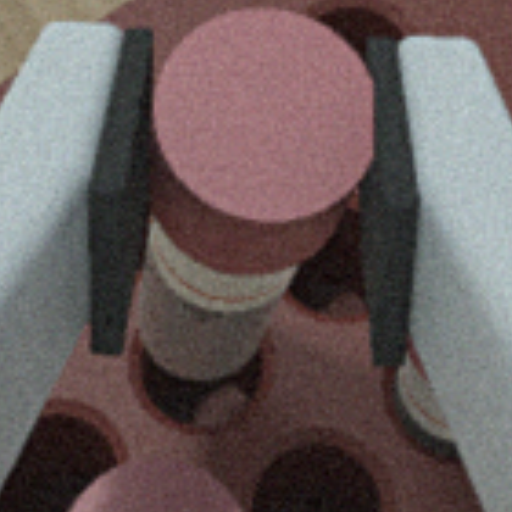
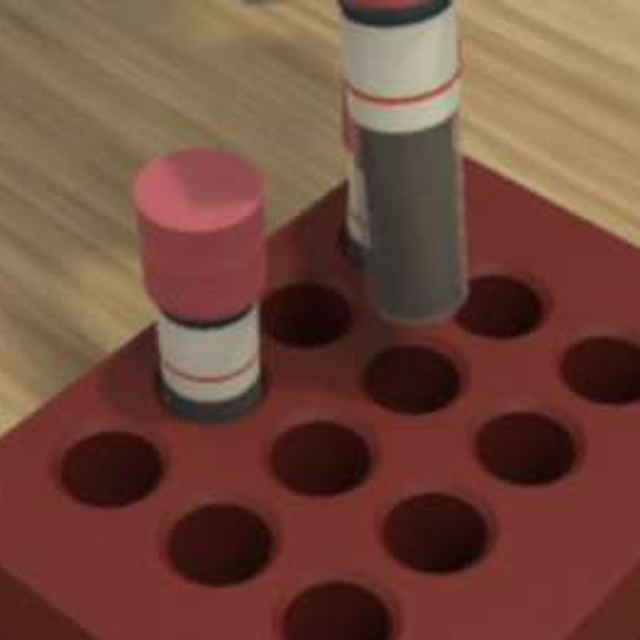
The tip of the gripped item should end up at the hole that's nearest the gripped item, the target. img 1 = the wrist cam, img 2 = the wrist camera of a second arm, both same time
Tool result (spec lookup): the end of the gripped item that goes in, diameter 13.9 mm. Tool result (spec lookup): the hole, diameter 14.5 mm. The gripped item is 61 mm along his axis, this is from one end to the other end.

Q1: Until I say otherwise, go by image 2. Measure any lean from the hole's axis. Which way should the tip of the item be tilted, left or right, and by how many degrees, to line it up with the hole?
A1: Left, 7 degrees
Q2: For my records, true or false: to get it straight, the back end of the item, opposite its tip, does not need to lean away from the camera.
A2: True
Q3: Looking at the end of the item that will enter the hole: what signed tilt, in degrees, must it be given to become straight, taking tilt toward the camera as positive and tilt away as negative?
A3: -5°
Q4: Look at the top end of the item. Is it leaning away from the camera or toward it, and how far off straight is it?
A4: Away from the camera, 5 degrees
